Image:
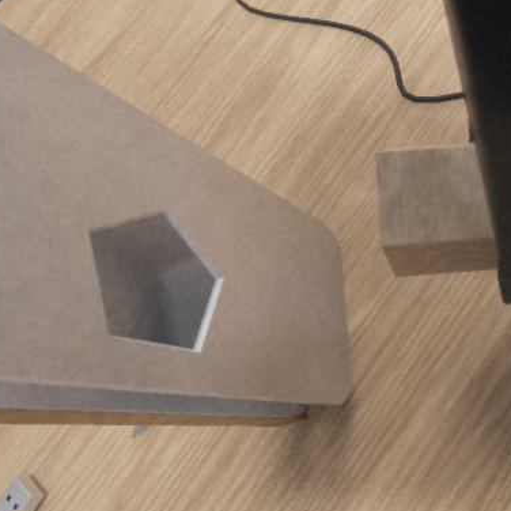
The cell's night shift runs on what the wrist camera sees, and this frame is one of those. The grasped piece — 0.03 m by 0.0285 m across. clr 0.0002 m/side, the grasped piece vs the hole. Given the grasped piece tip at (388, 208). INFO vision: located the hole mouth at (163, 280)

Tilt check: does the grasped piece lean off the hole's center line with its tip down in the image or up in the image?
up
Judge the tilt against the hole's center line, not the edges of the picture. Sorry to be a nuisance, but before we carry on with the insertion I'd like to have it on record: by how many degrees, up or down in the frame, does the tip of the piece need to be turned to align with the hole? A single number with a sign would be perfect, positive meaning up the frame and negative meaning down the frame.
-15°
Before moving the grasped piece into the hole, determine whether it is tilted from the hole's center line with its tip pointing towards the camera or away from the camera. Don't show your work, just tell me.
towards
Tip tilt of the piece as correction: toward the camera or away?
As correction, the tip should be tilted 12° away from the camera.
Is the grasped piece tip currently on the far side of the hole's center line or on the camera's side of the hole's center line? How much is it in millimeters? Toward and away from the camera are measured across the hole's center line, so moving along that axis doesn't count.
17.0 mm to the far side
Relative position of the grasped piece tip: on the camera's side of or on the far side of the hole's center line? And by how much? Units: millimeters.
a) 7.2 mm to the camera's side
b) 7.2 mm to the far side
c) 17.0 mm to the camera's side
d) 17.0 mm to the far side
d
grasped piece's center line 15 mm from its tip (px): (456, 203)
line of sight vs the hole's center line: 46°
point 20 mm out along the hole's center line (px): (246, 252)
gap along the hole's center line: 44.4 mm
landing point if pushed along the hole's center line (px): (220, 265)
